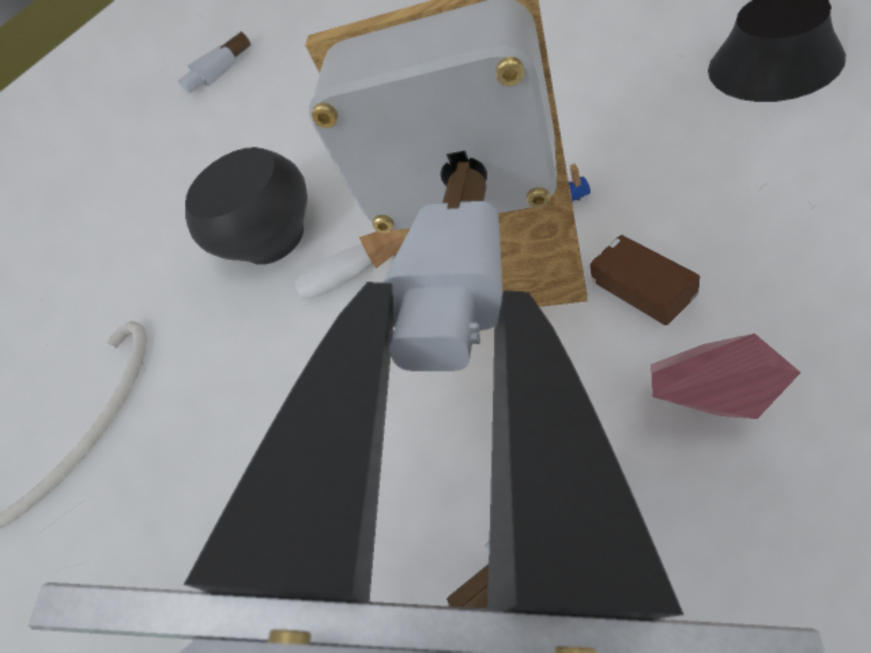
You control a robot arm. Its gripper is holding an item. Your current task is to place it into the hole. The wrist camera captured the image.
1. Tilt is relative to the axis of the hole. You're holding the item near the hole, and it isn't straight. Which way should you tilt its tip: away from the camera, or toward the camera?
toward
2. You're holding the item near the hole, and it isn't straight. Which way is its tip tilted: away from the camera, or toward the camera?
away
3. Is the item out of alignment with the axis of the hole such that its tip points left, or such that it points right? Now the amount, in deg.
4° right
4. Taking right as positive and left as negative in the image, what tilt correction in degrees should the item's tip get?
-4°
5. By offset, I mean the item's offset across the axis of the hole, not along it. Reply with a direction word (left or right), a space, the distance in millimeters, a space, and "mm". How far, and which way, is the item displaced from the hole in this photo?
right 1.0 mm
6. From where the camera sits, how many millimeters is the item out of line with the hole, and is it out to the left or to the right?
1.0 mm, to the right
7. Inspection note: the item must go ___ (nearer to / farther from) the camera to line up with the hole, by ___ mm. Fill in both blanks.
Farther from, 1.5 mm
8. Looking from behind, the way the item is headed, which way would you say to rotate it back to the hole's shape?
Counterclockwise.
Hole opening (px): (463, 175)
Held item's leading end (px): (467, 185)
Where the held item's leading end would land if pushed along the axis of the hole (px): (468, 171)
